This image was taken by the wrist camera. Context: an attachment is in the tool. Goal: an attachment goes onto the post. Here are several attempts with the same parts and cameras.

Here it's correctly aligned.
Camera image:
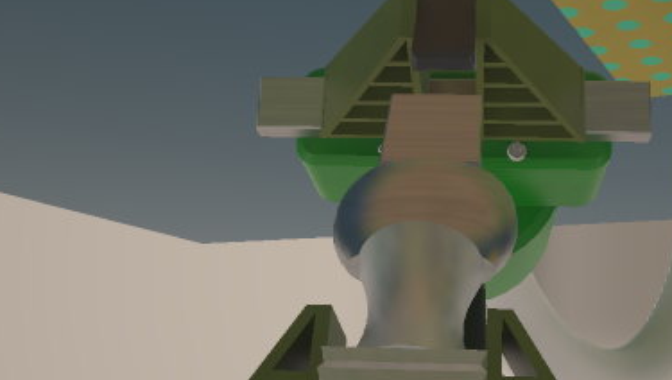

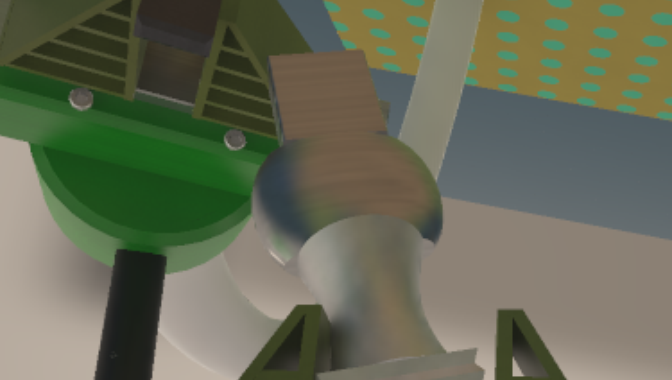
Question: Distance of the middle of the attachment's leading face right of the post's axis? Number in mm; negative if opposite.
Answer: +24.2

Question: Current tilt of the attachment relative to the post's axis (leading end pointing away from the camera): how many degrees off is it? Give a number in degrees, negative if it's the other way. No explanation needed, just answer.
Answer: -2.8
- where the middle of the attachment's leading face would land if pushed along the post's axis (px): (316, 65)

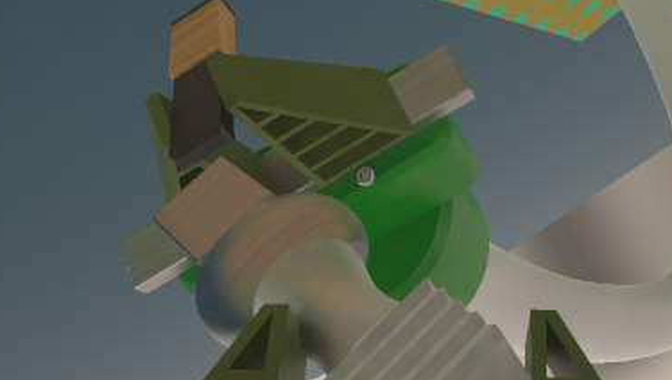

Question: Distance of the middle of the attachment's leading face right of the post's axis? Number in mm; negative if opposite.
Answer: 0.0

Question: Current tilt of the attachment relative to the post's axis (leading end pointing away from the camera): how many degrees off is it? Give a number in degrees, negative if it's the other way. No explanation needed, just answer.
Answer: +12.7
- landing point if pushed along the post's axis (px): (201, 150)
